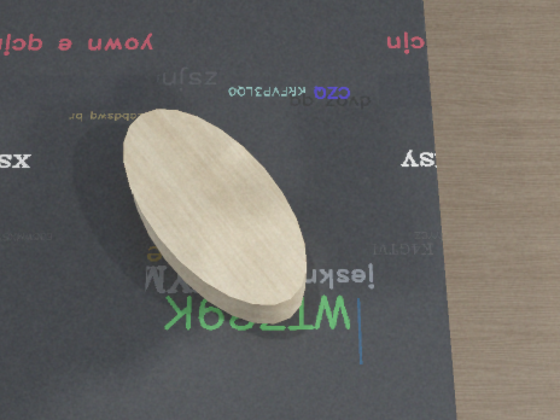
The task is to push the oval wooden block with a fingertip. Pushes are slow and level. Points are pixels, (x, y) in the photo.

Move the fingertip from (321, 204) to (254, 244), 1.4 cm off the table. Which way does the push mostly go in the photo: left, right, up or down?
left

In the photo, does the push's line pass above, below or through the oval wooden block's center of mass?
Below it

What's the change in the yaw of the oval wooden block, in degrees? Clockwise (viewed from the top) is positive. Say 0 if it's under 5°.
26
